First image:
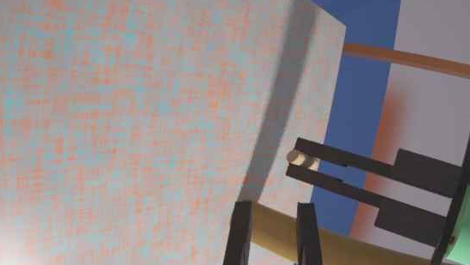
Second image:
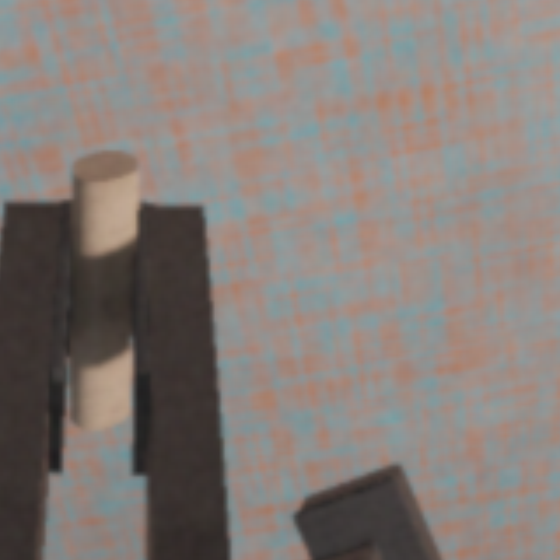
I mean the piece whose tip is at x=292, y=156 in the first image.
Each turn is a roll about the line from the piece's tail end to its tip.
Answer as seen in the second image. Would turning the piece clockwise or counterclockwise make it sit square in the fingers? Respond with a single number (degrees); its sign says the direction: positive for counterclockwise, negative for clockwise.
-28
